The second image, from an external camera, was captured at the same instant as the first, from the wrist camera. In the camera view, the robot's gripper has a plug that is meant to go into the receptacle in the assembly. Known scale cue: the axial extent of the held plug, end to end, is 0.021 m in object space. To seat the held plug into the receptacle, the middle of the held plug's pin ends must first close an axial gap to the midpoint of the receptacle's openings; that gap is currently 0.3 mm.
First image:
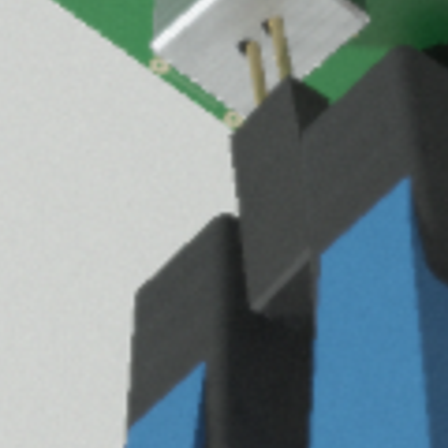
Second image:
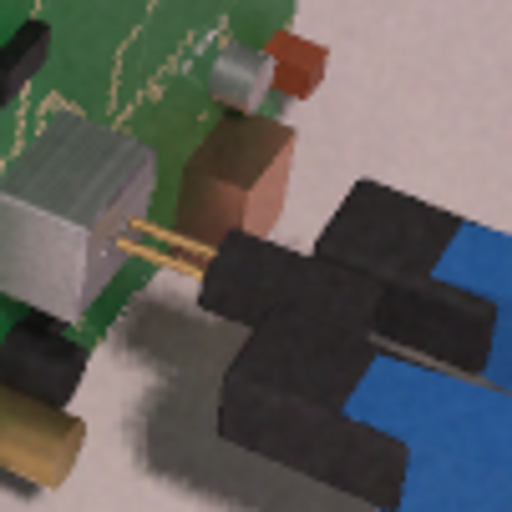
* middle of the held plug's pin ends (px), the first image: x=264, y=34
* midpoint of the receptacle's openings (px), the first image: x=260, y=38
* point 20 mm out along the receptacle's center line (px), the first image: x=270, y=294
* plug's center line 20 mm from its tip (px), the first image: x=307, y=279
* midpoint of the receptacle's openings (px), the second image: x=117, y=236
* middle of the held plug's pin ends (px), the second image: x=124, y=231
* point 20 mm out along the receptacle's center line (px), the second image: x=348, y=335
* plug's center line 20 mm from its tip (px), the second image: x=362, y=324
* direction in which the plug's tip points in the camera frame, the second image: [-0.91, -0.32, 0.27]
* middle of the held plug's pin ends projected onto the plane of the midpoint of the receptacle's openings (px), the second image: x=120, y=230
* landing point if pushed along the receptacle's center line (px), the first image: x=264, y=31
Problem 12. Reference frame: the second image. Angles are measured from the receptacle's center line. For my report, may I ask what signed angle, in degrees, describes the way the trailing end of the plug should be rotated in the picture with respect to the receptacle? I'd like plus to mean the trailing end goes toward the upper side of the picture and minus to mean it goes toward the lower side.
-2°
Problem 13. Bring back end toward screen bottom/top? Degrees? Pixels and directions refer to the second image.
Toward screen bottom, 2°
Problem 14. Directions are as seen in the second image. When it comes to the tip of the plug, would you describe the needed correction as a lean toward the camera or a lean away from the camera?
Away
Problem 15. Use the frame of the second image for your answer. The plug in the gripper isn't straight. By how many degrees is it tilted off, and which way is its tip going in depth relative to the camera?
5°, tip toward the camera
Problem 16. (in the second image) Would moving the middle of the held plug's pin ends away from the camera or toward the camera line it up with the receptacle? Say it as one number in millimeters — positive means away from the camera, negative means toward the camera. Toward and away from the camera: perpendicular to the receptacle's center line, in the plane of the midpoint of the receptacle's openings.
0
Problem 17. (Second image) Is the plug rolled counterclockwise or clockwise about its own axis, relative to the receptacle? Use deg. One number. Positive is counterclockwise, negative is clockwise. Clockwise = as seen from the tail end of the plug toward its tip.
4
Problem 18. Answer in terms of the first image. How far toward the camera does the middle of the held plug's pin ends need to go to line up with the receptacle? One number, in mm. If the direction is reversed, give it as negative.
-1
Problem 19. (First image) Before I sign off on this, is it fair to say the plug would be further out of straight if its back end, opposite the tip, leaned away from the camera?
No
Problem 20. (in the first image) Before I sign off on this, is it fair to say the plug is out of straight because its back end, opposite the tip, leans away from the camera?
No
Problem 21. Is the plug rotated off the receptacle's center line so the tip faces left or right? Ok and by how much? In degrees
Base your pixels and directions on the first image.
left, 5°
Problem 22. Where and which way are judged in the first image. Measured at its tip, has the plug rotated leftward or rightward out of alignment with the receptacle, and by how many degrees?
Leftward, 5°
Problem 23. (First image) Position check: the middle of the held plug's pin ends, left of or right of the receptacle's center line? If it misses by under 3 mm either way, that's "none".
none
